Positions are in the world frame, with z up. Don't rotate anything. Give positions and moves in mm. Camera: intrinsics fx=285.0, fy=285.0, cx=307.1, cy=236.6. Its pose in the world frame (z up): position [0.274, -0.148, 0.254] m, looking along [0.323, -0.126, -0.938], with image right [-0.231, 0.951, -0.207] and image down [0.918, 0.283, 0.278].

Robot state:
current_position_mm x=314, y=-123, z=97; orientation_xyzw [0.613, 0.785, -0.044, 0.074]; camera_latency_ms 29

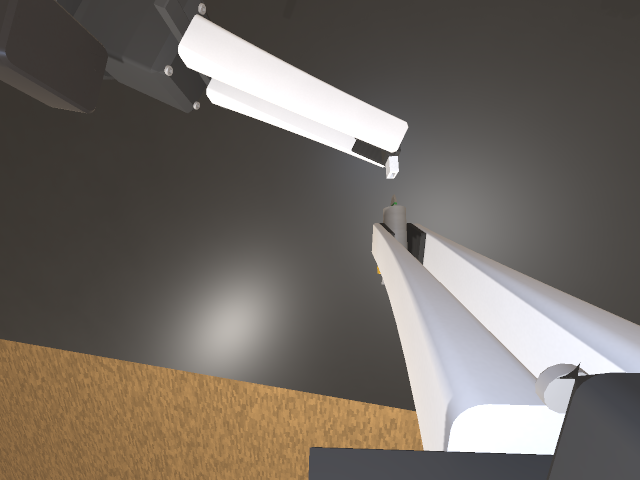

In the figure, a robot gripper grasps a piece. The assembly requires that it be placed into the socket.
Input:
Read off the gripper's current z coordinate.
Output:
97
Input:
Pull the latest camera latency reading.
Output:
29 ms
